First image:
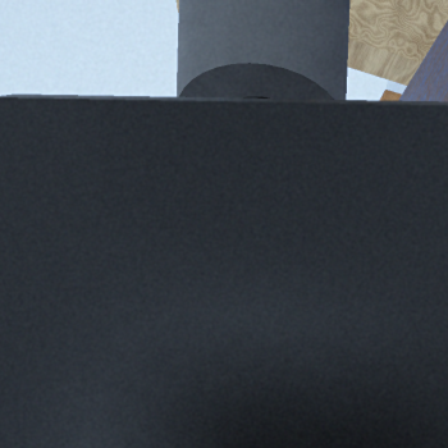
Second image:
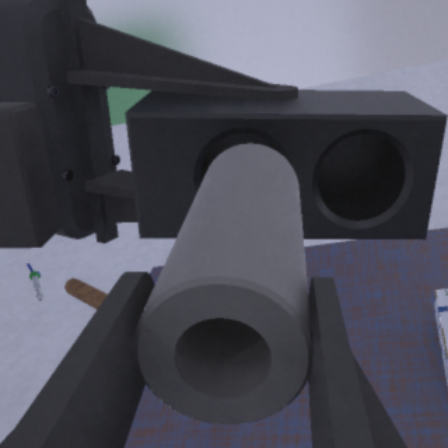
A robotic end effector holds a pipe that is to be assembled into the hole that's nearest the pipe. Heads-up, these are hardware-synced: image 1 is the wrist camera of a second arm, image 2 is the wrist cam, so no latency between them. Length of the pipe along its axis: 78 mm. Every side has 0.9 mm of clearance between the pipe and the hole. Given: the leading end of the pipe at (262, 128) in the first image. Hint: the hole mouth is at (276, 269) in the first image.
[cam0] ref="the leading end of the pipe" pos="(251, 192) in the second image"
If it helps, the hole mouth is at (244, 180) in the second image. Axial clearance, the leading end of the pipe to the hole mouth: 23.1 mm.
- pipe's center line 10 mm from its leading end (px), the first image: (264, 63)
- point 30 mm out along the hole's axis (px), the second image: (242, 213)
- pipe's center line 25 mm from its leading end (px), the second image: (245, 225)
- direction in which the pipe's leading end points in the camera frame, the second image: [0.03, -0.50, 0.87]
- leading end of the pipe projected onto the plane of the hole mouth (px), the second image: (251, 169)
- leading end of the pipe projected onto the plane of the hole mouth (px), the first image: (256, 274)
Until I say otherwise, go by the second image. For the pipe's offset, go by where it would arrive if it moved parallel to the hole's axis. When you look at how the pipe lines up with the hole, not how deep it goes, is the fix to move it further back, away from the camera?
Yes
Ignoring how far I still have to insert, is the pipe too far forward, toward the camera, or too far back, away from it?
It's too far forward.
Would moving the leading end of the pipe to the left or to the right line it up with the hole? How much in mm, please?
2.1 mm left
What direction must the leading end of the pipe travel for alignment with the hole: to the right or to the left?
left
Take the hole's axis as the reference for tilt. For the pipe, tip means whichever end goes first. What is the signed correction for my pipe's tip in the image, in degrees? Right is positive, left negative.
-3°
